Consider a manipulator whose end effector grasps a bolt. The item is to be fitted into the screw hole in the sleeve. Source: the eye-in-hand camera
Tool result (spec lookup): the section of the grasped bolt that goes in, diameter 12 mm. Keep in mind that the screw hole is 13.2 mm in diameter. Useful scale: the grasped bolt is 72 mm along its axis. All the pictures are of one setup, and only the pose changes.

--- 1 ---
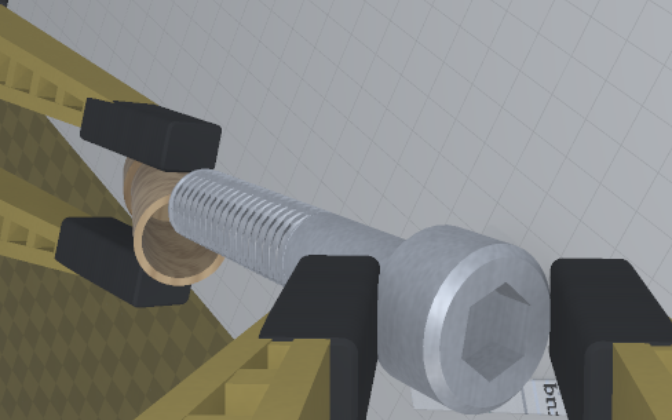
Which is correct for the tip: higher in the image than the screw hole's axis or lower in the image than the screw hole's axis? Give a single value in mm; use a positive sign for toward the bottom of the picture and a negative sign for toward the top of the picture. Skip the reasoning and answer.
-6.8

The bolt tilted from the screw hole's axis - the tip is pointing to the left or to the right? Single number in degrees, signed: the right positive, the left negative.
-21

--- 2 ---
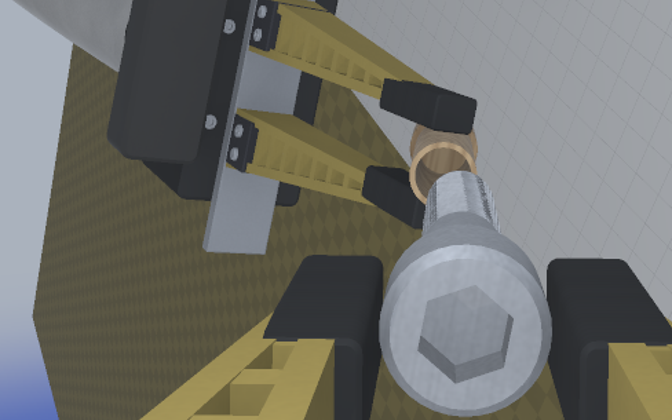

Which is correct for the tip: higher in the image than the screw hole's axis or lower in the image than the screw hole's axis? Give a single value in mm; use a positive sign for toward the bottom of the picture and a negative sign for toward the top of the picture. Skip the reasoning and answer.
-4.7

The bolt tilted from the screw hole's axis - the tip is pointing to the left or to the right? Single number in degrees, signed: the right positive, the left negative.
0

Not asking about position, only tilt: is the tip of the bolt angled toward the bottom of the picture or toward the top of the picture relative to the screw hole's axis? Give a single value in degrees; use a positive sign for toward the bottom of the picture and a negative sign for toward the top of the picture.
0

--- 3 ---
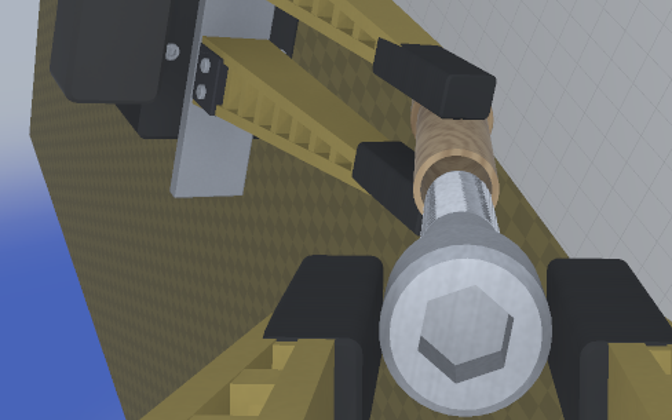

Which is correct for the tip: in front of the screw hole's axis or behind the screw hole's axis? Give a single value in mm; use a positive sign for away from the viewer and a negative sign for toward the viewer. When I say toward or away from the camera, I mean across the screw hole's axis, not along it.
0.1

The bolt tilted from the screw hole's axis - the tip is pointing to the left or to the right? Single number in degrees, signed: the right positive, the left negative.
0

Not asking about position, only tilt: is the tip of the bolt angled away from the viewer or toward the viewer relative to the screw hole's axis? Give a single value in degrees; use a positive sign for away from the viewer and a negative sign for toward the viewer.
10

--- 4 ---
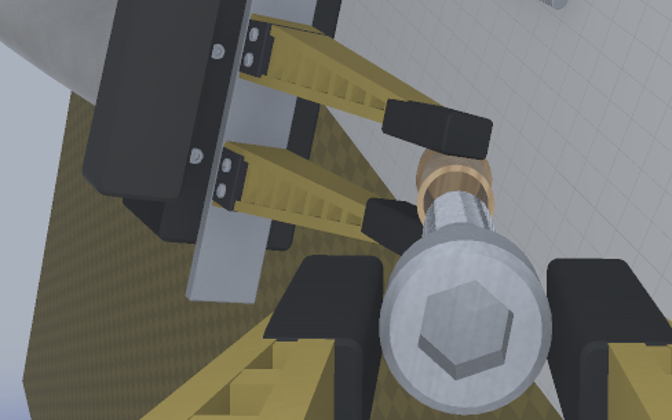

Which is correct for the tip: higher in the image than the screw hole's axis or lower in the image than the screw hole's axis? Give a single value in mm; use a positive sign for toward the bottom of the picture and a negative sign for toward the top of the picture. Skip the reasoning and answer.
-0.1

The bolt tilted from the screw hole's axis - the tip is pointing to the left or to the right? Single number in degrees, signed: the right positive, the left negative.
0

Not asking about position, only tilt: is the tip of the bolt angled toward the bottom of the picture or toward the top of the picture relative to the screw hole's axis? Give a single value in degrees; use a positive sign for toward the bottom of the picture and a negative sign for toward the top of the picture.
0

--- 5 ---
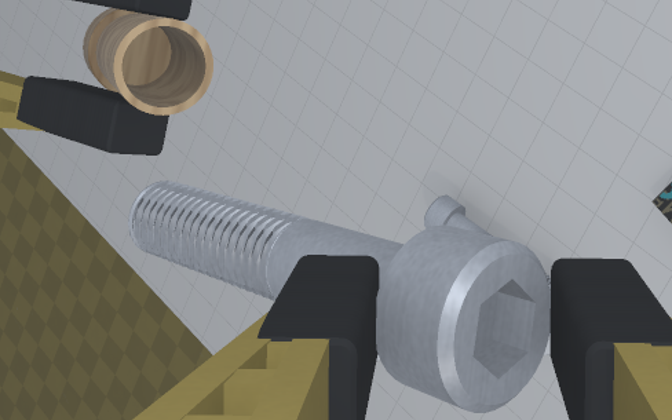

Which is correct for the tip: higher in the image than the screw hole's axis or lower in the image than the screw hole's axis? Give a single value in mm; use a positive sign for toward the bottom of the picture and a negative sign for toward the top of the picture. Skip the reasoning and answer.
23.5

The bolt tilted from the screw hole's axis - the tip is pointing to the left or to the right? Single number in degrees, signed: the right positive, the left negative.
-23

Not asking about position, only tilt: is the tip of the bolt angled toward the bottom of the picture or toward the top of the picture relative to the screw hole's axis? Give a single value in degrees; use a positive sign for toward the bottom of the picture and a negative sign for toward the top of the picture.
-1

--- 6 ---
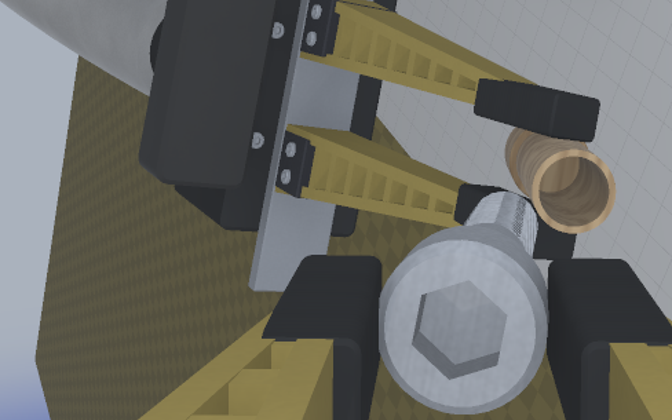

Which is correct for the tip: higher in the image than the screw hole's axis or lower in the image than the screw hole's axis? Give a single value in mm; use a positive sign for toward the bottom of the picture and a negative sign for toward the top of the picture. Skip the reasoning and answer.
4.1

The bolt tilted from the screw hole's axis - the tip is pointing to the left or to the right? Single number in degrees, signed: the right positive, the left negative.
7

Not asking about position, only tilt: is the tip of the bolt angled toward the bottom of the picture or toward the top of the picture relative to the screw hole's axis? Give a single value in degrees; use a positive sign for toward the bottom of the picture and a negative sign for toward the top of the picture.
1
